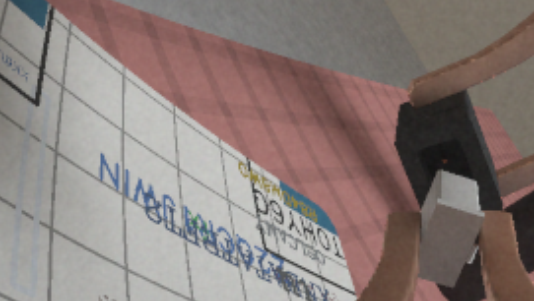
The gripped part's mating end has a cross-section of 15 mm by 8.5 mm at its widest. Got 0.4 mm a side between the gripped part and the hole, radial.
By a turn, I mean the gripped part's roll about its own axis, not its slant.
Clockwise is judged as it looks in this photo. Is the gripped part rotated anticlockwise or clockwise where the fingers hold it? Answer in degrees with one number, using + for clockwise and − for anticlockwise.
+20
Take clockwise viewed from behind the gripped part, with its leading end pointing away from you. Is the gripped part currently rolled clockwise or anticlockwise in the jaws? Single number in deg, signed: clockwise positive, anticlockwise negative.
+20
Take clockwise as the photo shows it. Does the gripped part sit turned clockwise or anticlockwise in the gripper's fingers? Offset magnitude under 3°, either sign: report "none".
clockwise
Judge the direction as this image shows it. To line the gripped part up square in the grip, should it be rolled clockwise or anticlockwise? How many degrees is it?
anticlockwise, 20°
